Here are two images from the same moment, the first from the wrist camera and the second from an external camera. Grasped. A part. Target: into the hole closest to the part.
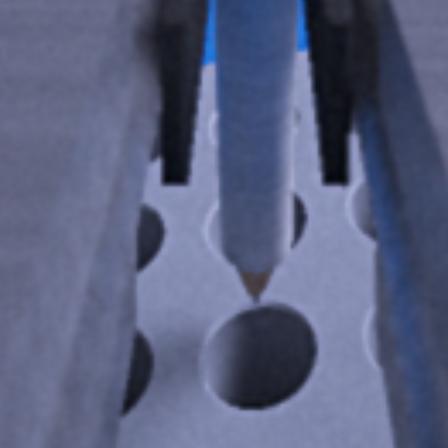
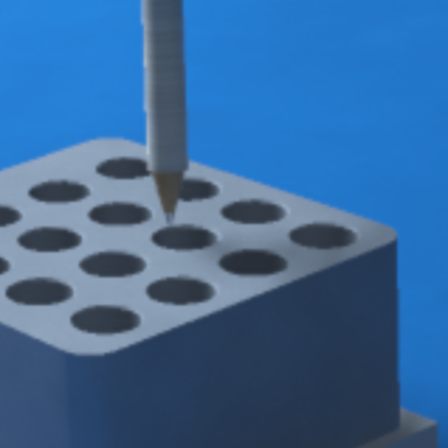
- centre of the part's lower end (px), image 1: [255, 301]
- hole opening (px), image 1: [257, 353]
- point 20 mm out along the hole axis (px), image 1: [232, 236]
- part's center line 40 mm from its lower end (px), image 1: [256, 86]
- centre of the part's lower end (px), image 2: [169, 225]
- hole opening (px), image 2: [185, 237]
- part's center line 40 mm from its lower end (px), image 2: [164, 51]
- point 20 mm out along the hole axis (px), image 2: [182, 155]
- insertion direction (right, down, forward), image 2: [0.12, 0.94, 0.31]
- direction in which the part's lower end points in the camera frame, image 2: [0.06, 0.99, 0.11]
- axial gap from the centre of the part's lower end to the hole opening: 4.1 mm
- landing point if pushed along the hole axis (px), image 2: [170, 242]
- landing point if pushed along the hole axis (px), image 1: [260, 323]
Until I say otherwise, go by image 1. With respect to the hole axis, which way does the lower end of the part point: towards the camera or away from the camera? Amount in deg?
away, 10.6°
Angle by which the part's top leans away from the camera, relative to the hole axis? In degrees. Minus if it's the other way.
-10.6
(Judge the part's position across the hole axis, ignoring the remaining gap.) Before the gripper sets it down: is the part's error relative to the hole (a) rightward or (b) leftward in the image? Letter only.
a
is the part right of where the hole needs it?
yes
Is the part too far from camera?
Yes
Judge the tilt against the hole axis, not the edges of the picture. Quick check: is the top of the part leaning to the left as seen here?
No.
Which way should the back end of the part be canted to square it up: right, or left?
It should be canted left.
